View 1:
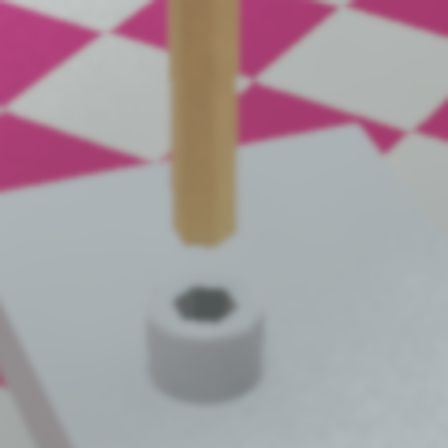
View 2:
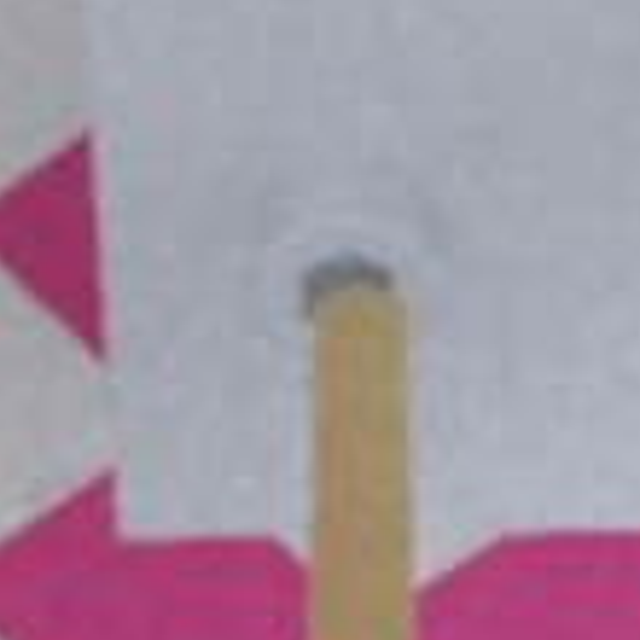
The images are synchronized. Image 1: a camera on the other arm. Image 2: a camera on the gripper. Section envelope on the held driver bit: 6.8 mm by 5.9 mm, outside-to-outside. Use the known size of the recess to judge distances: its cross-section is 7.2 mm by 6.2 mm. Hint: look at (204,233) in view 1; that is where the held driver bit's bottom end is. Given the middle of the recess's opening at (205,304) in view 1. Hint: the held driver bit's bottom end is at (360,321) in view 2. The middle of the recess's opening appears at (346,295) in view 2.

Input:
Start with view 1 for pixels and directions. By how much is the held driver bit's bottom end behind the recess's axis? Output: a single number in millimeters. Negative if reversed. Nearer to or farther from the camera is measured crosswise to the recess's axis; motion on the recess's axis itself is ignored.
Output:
2.9

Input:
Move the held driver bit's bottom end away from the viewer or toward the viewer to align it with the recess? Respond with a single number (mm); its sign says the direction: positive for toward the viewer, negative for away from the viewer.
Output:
2.9

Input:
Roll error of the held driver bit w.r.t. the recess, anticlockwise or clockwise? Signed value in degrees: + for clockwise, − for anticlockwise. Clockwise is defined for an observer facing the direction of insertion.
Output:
0
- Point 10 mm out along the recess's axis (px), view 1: (205,223)
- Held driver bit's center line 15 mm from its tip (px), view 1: (203,107)
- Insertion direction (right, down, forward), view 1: [-0.01, 0.82, 0.58]
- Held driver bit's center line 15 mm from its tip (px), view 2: (361,467)
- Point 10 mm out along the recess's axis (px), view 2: (347,385)
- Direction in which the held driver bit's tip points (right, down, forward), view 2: [0.01, -0.51, 0.86]
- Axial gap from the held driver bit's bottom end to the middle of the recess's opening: 6.9 mm
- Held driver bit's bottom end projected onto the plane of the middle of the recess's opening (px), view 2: (359,260)
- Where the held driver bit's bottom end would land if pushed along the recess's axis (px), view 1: (204,288)
